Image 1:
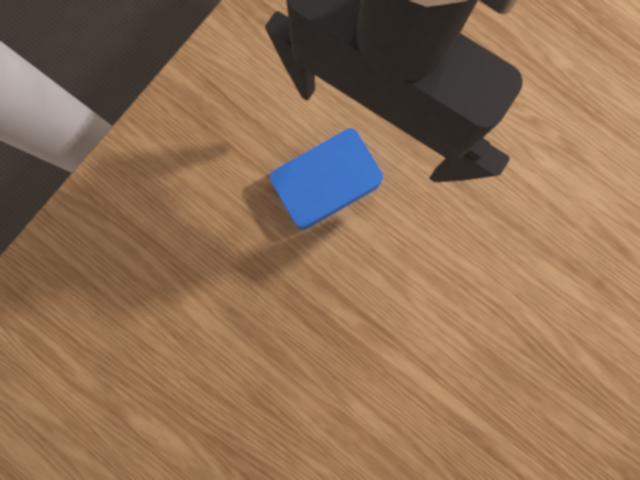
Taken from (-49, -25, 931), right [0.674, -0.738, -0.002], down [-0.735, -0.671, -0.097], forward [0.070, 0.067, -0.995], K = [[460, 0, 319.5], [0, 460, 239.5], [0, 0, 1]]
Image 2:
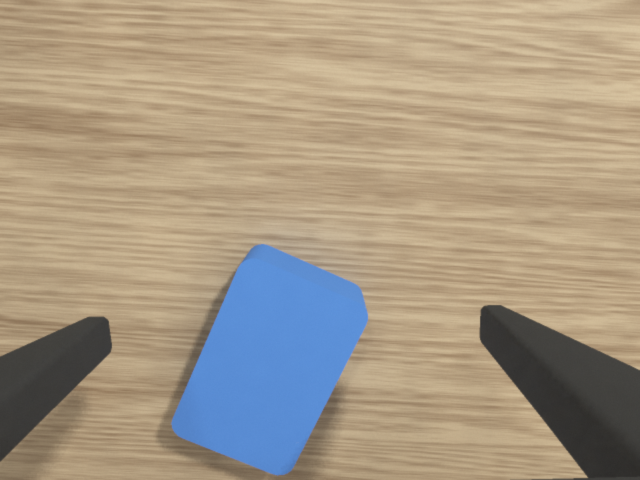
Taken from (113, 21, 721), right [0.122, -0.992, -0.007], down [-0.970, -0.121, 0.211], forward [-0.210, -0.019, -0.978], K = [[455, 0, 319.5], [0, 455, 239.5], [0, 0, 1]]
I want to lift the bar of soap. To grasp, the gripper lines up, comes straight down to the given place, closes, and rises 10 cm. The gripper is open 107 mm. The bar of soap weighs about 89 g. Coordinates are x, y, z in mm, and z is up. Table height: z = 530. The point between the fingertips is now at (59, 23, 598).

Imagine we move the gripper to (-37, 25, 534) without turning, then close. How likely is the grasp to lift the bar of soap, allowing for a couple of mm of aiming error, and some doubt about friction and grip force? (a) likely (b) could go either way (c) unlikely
c
